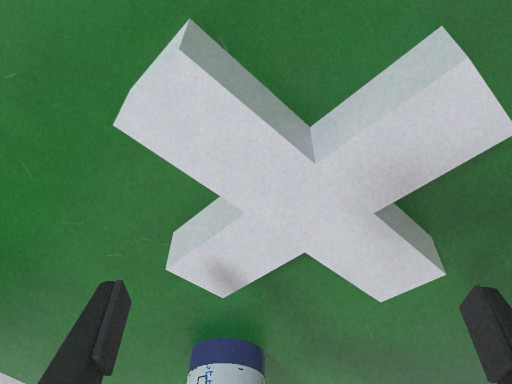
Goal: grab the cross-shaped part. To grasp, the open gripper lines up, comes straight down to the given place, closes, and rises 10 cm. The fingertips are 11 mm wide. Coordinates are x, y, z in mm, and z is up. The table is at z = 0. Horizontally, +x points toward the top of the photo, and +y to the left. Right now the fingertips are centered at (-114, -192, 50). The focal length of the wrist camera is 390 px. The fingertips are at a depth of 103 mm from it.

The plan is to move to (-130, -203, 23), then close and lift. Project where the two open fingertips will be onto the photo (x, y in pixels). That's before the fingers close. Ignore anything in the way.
(190, 247) and (451, 251)

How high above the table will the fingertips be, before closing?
23 mm

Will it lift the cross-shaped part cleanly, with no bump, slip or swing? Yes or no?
No

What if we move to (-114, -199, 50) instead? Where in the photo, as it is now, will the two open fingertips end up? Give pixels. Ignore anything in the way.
(152, 290) and (489, 296)

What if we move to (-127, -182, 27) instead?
(123, 251) and (392, 255)

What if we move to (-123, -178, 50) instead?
(84, 306) and (402, 311)

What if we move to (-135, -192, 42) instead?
(149, 304) and (431, 309)

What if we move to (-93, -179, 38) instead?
(66, 206) and (423, 211)

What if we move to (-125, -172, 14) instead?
(104, 218) and (357, 221)
